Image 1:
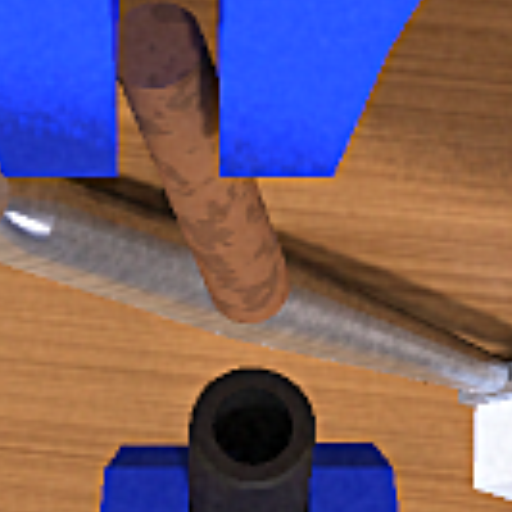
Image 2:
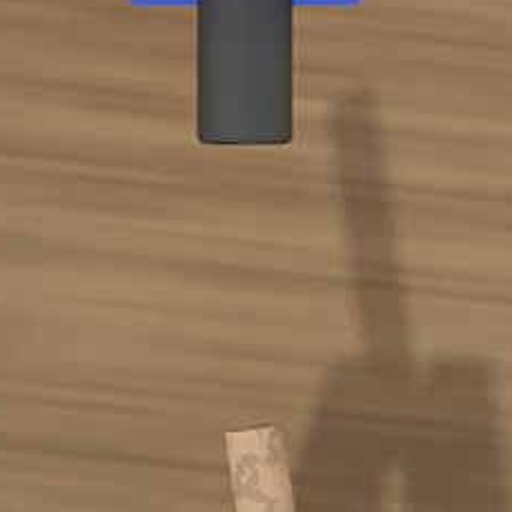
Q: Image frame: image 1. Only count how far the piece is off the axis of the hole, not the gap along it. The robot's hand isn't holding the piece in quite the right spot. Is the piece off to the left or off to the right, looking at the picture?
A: It's off to the left.
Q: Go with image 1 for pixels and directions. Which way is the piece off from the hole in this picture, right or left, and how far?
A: Left, 0.7 mm
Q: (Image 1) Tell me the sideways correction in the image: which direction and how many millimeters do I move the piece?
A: Right, 0.7 mm
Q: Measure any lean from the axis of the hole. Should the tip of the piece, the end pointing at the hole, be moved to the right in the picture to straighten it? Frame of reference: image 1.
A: No
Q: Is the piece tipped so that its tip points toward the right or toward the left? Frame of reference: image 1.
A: Its tip points toward the right.
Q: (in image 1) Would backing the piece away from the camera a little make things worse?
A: Yes
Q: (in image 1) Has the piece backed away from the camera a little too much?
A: Yes
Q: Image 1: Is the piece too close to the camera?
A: No.
